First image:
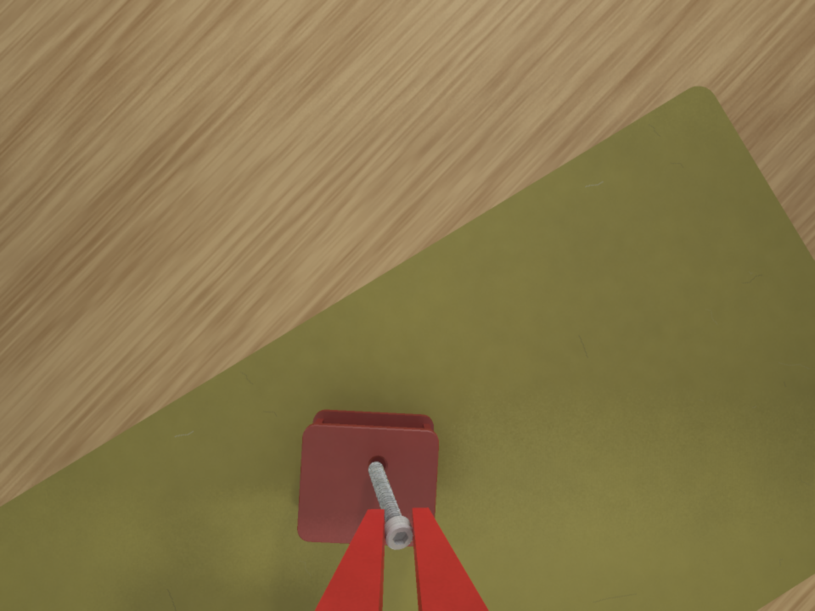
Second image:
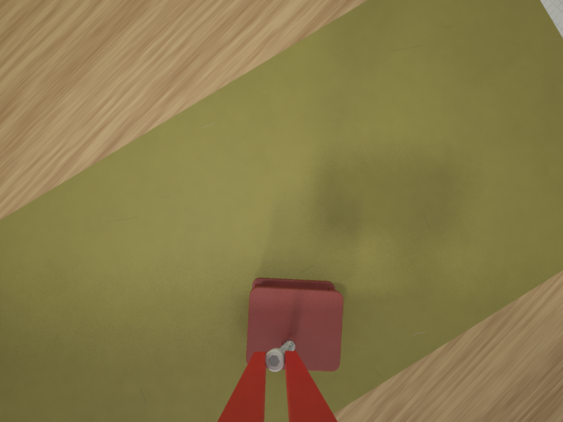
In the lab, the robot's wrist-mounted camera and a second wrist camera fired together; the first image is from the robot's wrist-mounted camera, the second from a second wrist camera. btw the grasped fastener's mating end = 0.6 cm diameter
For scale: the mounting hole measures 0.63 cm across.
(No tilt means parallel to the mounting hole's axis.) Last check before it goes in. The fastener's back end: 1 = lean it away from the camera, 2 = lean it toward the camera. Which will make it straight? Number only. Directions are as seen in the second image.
1
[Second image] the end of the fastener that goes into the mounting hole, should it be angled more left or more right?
left
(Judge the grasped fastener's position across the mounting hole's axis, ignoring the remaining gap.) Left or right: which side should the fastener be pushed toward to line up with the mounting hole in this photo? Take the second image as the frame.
left
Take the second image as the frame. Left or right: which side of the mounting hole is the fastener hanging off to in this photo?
right
